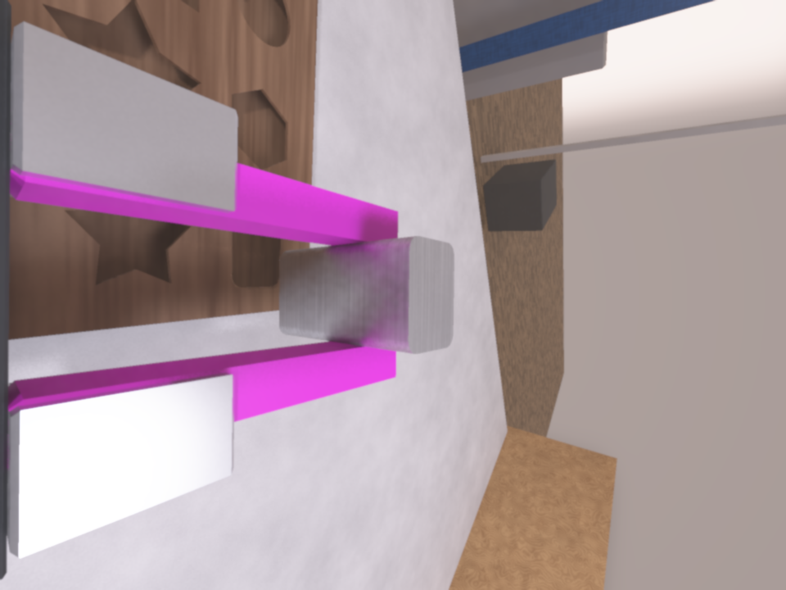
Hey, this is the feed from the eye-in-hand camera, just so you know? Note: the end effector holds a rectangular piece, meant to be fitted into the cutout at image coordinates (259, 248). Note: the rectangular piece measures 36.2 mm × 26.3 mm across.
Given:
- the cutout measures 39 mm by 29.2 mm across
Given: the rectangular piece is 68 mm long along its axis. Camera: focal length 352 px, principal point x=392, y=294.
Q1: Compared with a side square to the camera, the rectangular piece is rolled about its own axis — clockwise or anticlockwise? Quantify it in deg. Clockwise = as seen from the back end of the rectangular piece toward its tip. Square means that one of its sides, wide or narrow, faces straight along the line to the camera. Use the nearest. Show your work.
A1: Across its tip, its midline runs from x=304, y=333 to x=305, y=252
Square to the camera, that would run from x=304, y=333 to x=306, y=252
So it's rolled about 0°
=> 0°
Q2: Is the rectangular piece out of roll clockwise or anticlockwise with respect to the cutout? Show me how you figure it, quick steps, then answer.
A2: Across its tip, its midline runs from x=304, y=333 to x=305, y=252
Matched to the cutout, that would run from x=306, y=333 to x=304, y=252
So it's rolled about 2° clockwise
=> Clockwise
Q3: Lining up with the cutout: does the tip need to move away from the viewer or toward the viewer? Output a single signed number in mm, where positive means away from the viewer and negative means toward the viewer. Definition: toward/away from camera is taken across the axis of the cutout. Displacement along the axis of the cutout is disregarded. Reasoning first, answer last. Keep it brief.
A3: Tip at x=305, y=292, cutout at x=259, y=248
Gap along the axis ≈ 33.7 mm
Pushed straight in, it lands at x=254, y=287
Its miss has a component of 3.0 px toward the viewer
Scale that way ≈ 1.66 px/mm
Offset = 3.0 / 1.66 = 1.8 mm
=> 1.8
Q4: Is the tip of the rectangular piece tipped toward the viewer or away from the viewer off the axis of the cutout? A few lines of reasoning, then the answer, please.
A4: If it were straight, the rectangular piece would be seen about 47° from end-on
It's seen about 36° from end-on
Its back end leans 47 - 36 = 11° toward the viewer, so its tip points away from the viewer
=> Away
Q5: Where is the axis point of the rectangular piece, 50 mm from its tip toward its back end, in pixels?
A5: x=390, y=294
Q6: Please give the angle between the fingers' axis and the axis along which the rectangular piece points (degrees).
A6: 90°
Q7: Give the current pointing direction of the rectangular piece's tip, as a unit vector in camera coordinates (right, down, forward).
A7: [-0.77, -0.01, 0.64]
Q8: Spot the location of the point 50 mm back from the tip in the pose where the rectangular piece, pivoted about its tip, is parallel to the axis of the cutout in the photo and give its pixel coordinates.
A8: x=404, y=303
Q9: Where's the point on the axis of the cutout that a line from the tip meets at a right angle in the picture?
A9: x=310, y=249
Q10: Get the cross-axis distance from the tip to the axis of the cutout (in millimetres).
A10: 19.6 mm
